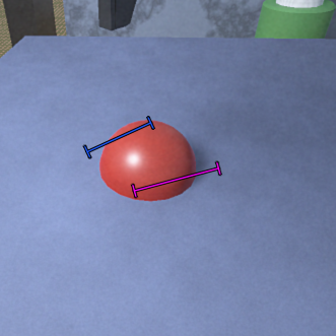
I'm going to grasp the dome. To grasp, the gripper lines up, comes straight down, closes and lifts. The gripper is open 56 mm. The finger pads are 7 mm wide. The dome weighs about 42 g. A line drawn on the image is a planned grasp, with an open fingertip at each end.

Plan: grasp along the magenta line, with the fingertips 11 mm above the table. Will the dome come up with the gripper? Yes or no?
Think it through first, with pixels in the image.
Open fingertips: (134, 190) and (218, 168)
Way in: clear.
The fingers overlap it by 8 mm from their tips.
They only catch its edge, so the first finger pushes it aside.
Answer: No
